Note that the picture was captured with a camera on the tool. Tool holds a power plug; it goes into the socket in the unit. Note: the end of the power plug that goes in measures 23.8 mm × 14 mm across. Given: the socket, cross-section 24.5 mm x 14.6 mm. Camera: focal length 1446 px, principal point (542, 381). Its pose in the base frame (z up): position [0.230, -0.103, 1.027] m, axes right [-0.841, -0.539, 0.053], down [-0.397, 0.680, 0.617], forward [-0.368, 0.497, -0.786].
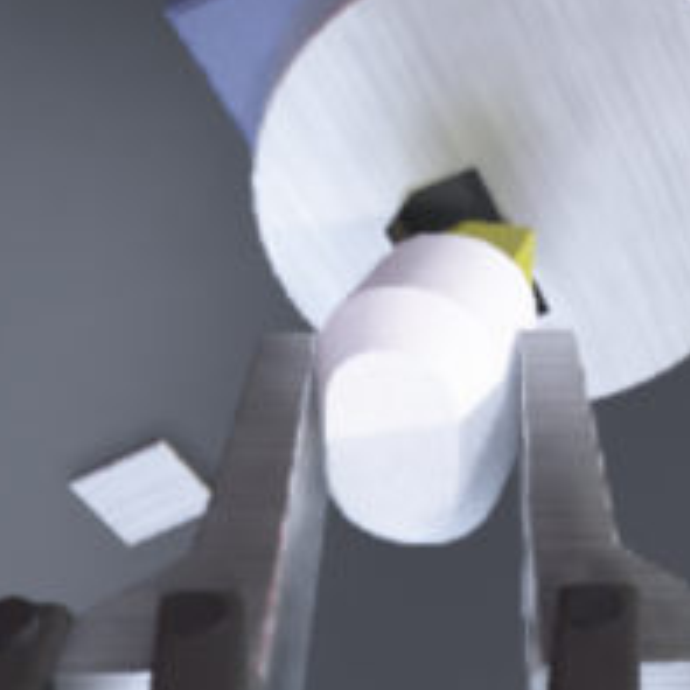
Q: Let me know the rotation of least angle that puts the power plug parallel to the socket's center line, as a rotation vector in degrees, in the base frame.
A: [-5, -20, 0]

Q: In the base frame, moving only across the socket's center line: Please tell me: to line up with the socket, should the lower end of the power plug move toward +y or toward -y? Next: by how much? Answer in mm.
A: 0.0 mm

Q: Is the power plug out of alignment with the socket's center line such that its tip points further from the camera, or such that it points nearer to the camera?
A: Further

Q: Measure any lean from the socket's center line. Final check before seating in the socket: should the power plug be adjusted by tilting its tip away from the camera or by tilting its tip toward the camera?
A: It should be adjusted by tilting its tip 15° toward the camera.

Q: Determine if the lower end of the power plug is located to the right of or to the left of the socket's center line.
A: Right

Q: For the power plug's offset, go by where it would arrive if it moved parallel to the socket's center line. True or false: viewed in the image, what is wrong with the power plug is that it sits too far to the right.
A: True

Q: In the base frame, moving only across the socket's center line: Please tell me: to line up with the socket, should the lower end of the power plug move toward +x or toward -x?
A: +x

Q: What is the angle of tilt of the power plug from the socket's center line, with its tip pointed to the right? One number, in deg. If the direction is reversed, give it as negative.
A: 14

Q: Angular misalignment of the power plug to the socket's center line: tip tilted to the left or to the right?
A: Right

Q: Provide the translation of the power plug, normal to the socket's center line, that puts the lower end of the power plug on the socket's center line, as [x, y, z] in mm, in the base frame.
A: [1.8, 0.0, 0.0]

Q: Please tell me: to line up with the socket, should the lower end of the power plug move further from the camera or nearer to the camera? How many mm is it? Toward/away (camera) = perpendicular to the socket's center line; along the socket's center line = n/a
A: Nearer, 1.0 mm

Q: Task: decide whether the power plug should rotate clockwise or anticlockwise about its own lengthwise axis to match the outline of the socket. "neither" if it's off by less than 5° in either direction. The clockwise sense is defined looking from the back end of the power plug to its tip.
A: Anticlockwise

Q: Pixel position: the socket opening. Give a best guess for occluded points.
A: (463, 261)

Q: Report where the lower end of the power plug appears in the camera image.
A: (477, 314)

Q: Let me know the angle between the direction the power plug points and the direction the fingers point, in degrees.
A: 18°

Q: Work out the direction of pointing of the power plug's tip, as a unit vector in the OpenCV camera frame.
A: [0.18, -0.38, 0.91]

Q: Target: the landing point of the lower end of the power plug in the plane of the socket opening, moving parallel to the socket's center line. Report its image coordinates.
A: (475, 267)
